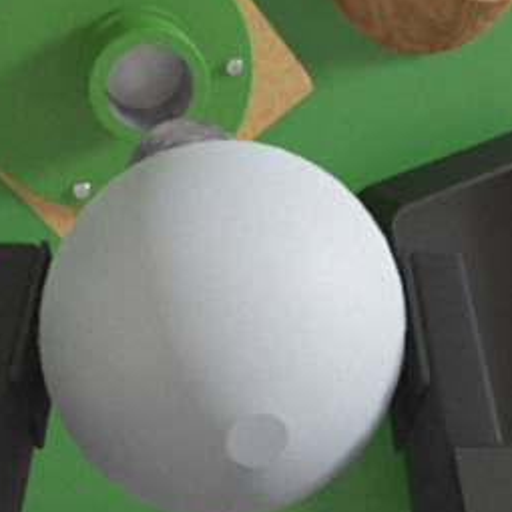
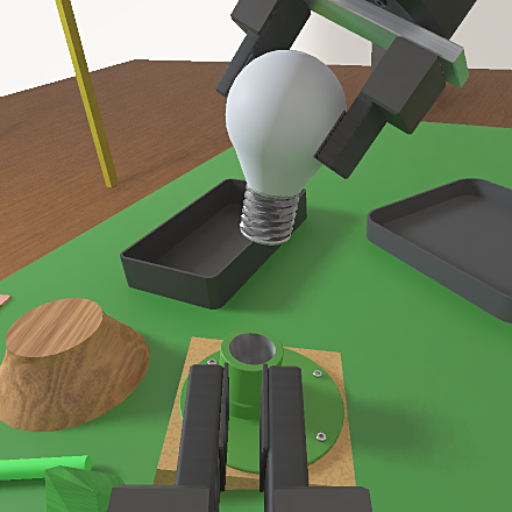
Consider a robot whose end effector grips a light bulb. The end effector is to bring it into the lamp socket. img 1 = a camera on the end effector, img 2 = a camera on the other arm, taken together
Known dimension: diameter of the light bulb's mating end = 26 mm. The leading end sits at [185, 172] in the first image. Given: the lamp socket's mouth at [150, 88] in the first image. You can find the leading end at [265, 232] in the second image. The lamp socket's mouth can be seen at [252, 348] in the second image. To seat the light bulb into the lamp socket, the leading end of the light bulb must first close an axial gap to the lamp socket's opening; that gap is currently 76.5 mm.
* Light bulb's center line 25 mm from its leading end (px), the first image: [198, 222]
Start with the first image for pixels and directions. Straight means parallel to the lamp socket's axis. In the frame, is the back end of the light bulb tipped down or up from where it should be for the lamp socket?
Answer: down
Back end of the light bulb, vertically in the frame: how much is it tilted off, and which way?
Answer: 2°, down
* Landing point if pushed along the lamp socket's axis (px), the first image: [149, 87]
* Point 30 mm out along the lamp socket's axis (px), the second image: [256, 307]
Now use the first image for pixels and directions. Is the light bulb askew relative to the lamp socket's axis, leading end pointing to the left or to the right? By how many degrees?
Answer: Right, 3°
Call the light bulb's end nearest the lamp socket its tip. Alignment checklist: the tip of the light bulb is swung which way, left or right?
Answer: right
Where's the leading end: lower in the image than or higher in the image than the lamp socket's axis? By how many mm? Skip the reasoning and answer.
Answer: 0 mm
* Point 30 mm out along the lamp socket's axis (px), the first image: [161, 114]
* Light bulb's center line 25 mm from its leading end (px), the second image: [273, 185]
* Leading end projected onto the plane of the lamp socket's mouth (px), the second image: [252, 348]
